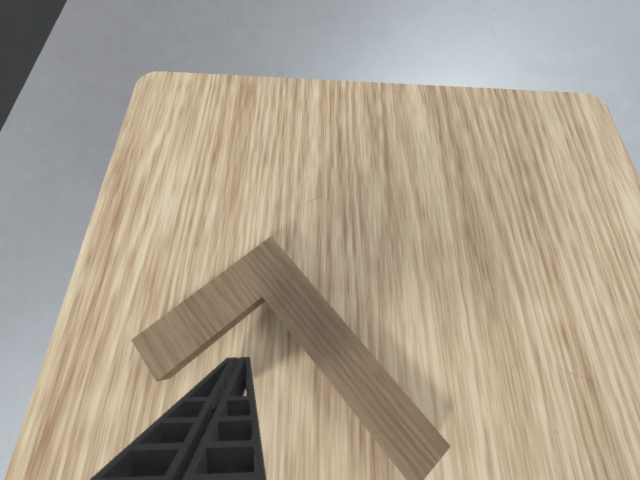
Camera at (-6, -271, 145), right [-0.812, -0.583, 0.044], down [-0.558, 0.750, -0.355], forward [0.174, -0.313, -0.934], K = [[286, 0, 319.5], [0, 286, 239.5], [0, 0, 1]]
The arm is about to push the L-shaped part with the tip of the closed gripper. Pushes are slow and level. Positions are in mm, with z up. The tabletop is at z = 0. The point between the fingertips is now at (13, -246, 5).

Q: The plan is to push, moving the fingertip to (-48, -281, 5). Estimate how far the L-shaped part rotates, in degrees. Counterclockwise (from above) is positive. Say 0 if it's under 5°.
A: 18
